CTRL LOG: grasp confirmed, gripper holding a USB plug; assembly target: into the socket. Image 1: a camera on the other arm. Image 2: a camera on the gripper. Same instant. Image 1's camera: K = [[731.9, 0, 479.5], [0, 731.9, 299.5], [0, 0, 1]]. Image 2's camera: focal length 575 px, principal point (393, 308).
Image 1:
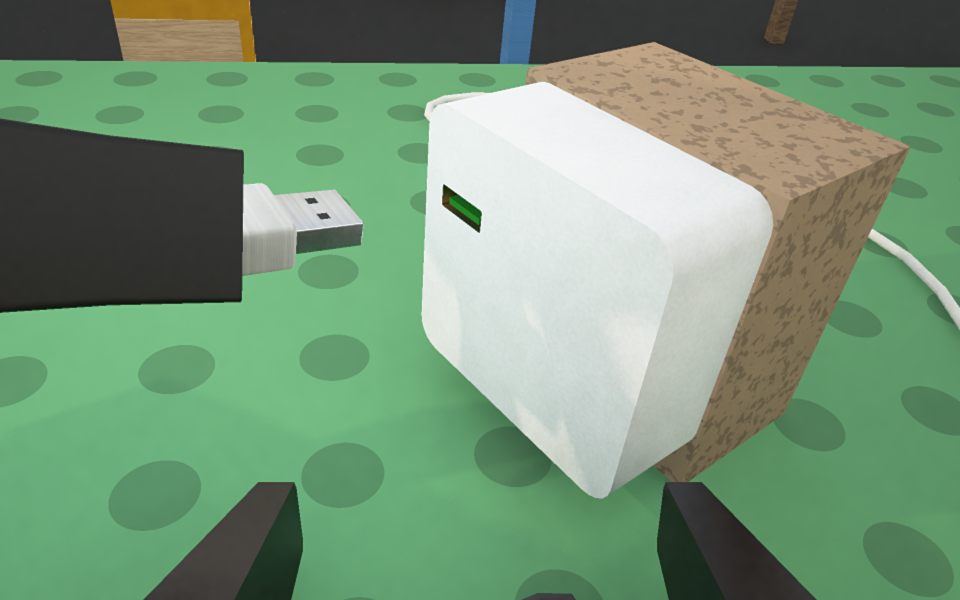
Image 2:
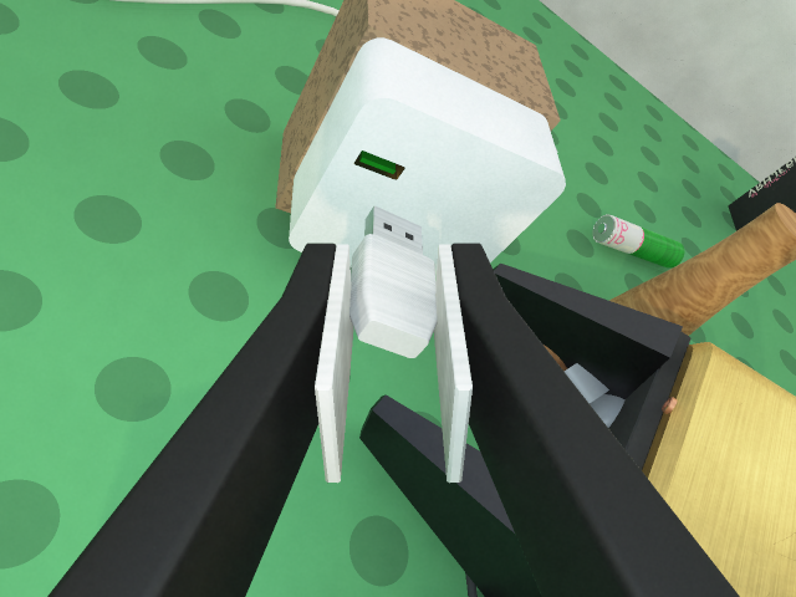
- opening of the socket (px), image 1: (461, 208)
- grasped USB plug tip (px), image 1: (348, 216)
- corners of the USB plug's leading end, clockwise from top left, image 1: (335, 188), (364, 222), (362, 246), (333, 211)
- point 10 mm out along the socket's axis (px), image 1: (417, 222)
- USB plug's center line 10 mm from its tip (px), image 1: (291, 223)
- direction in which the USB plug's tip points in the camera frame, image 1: [0.83, -0.17, 0.53]
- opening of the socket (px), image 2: (379, 165)
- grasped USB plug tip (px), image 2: (393, 222)
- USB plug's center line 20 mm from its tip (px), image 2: (393, 285)
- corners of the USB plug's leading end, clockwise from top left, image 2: (374, 204), (422, 226), (411, 239), (364, 219)
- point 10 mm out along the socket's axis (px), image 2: (380, 193)
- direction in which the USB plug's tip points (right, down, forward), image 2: [0.00, -0.72, 0.69]
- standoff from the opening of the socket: 24.3 mm
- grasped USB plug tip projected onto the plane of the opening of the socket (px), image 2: (389, 150)
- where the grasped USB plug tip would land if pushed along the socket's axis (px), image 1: (462, 182)
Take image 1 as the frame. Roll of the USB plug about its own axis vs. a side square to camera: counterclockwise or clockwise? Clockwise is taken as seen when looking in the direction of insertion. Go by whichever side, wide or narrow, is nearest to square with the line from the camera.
clockwise
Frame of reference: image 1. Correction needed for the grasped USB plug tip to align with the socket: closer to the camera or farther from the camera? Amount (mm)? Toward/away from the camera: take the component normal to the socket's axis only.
3.1 mm farther
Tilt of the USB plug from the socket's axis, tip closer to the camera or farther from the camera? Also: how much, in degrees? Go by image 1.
1° closer
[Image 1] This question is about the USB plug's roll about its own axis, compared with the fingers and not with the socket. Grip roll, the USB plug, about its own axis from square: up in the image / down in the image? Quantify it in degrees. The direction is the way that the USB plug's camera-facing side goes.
29° down
